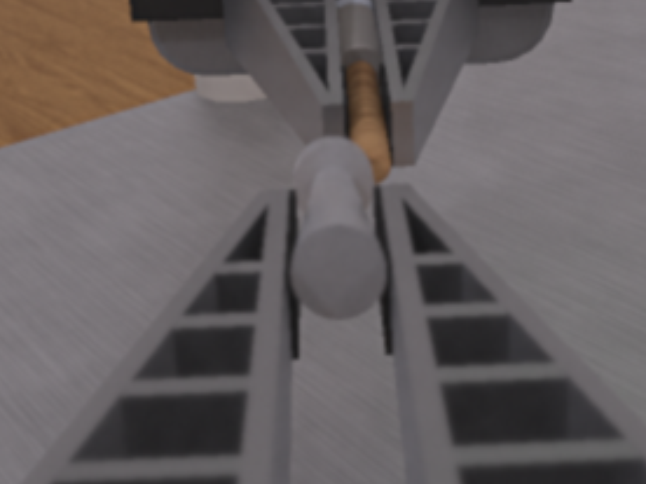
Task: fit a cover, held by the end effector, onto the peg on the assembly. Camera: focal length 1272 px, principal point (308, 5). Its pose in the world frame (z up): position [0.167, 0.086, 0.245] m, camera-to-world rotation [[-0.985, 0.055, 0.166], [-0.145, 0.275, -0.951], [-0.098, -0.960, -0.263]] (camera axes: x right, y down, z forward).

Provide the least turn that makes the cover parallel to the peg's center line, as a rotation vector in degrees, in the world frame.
[-13, -2, -1]
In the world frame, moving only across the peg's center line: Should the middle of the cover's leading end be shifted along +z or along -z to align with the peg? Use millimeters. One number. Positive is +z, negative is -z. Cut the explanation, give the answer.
-0.6
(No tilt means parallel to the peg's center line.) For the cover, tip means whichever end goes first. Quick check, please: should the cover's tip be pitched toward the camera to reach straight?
Yes
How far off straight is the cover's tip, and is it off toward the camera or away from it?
12.7°, away from the camera
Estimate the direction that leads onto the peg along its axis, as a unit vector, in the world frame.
[0.14, -0.99, -0.01]
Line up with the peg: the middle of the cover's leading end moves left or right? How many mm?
right, 7.4 mm
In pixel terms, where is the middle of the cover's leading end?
(332, 174)
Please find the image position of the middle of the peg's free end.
(372, 169)
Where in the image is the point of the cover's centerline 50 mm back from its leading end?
(336, 233)
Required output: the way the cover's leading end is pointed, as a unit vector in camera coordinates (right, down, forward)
[0.01, -0.04, 1.00]
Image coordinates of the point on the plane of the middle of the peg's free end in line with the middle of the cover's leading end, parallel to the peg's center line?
(332, 170)
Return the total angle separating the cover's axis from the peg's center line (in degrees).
12.7 degrees
